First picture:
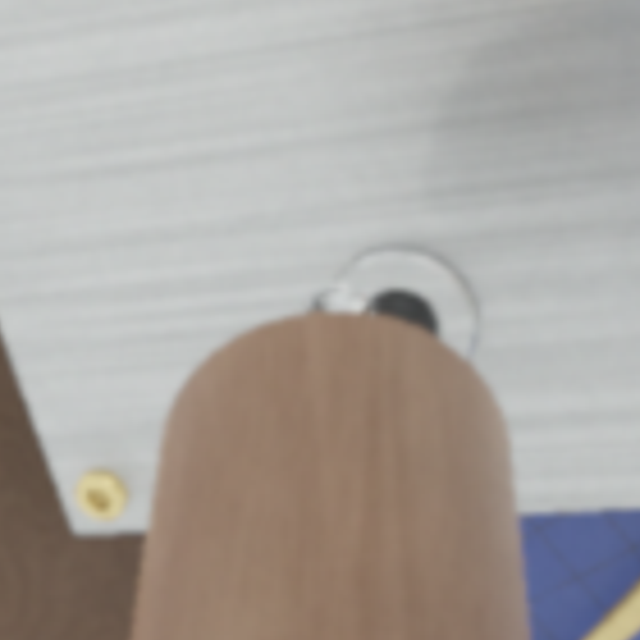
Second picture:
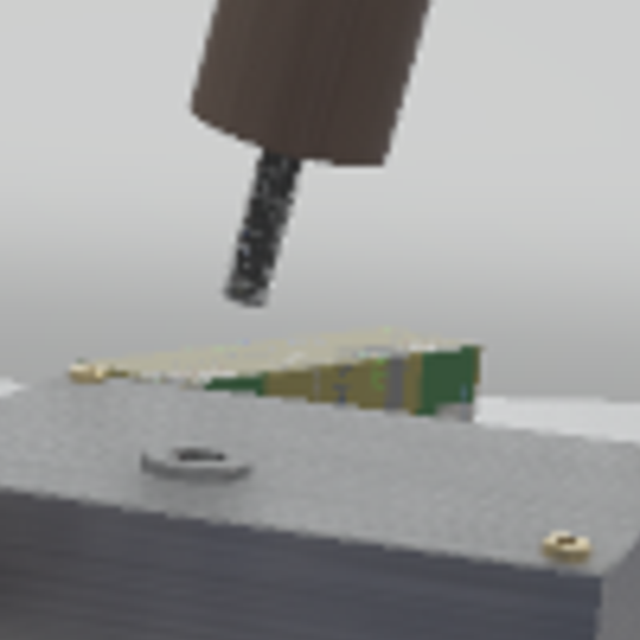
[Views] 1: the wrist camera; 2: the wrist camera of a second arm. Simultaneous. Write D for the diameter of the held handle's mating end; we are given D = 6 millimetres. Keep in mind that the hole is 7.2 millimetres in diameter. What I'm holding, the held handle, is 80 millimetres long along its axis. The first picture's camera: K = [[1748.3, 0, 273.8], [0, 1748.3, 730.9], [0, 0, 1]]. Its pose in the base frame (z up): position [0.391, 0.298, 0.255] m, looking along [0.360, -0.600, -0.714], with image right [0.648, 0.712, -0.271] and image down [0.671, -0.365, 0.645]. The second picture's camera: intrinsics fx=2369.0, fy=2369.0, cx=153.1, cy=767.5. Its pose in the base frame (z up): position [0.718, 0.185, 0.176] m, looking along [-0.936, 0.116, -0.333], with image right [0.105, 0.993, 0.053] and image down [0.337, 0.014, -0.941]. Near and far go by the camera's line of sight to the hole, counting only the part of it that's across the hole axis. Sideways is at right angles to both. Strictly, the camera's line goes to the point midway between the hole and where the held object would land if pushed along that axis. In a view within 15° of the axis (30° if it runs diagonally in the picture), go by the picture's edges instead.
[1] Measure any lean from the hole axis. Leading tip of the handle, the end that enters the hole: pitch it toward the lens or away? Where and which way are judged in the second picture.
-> Toward the lens

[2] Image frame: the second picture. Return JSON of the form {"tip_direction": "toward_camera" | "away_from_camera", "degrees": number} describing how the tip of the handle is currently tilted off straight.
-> {"tip_direction": "away_from_camera", "degrees": 8}

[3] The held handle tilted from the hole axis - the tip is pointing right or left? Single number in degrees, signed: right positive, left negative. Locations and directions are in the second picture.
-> -11

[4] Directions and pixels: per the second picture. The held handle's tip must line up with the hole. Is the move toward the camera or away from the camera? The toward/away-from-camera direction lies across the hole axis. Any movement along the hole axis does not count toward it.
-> toward

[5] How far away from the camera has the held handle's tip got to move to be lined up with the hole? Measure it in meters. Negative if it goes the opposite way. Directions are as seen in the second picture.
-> -0.0093
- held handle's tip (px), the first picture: (338, 316)
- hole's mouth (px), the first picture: (399, 326)
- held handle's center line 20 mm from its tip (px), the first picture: (335, 458)
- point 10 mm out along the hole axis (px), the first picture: (374, 381)
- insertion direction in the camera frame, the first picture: [0.27, -0.65, 0.71]
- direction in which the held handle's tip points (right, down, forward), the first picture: [0.04, -0.68, 0.74]
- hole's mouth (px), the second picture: (197, 454)
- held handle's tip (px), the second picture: (244, 299)
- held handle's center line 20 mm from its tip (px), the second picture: (285, 143)
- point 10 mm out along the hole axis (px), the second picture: (202, 374)
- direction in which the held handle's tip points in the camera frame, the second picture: [-0.23, 0.86, 0.46]
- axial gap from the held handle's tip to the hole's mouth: 0.0180 m
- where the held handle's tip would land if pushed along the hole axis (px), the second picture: (234, 441)
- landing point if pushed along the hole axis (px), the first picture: (389, 217)
